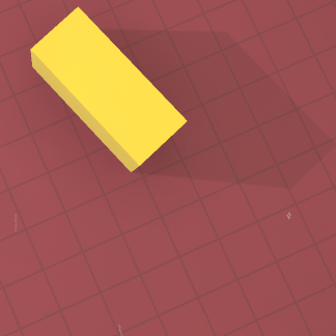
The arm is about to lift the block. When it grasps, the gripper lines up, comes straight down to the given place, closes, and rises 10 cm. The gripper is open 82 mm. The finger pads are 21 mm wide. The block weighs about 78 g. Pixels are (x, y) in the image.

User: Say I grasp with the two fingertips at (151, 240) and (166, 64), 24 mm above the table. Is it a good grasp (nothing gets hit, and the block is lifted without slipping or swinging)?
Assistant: No.
